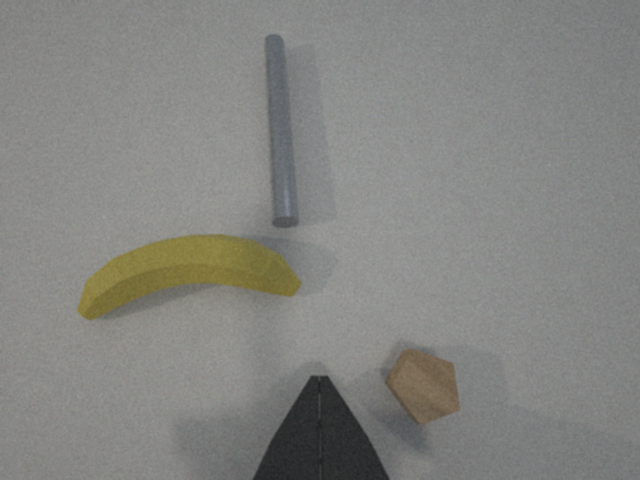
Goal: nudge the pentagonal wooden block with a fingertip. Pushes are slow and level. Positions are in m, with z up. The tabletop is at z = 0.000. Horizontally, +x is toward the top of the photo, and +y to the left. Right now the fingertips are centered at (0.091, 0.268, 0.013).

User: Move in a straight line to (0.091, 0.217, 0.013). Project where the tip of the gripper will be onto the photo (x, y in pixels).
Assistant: (421, 385)

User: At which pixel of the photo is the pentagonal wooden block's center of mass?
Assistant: (421, 383)

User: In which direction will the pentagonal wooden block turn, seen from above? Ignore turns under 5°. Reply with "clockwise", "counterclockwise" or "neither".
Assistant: neither
